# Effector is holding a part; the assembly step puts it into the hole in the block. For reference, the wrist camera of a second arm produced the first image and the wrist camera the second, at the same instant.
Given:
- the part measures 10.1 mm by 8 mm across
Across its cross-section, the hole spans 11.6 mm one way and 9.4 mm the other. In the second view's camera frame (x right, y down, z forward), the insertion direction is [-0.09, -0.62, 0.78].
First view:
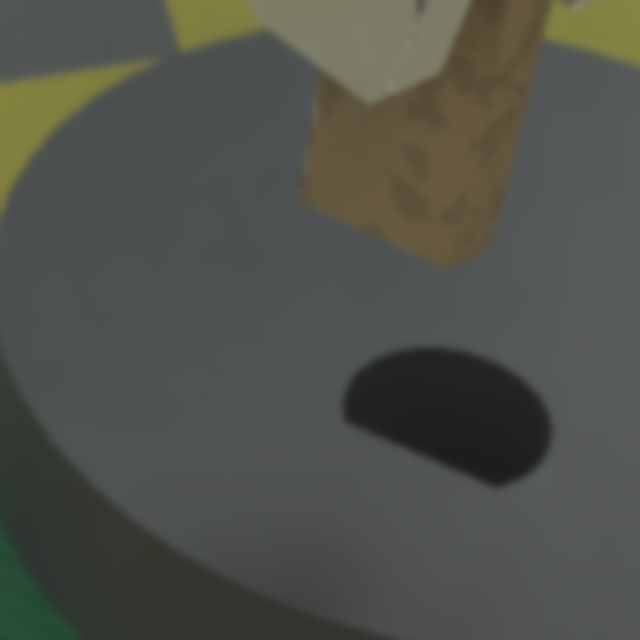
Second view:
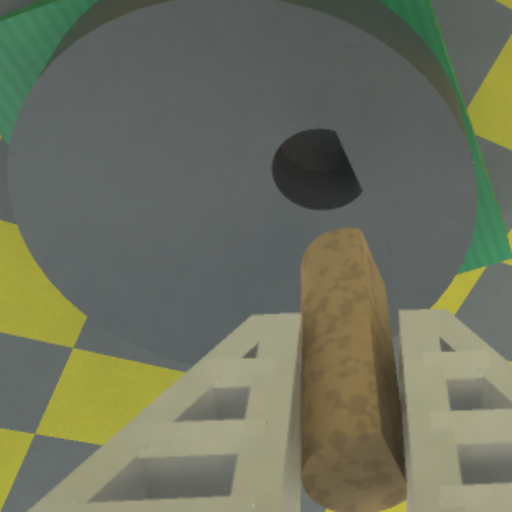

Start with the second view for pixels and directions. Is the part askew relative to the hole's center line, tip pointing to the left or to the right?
left
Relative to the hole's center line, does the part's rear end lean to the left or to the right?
right
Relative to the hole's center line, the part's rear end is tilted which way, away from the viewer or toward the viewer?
toward
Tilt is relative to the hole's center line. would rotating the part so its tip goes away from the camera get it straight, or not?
no
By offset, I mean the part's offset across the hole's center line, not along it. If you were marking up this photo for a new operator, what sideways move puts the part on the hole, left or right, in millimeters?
Left, 3.2 mm
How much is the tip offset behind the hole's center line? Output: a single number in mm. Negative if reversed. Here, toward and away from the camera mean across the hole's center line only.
+3.6
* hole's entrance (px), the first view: (447, 417)
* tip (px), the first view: (398, 203)
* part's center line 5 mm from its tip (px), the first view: (415, 126)
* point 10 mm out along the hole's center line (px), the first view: (479, 273)
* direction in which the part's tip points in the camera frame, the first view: [-0.10, 0.66, 0.74]
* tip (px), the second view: (348, 265)
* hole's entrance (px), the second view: (321, 170)
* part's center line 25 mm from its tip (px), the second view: (361, 438)
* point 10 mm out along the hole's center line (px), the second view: (319, 220)
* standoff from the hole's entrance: 13.5 mm
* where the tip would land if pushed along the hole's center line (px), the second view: (347, 196)
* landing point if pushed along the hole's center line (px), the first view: (361, 401)
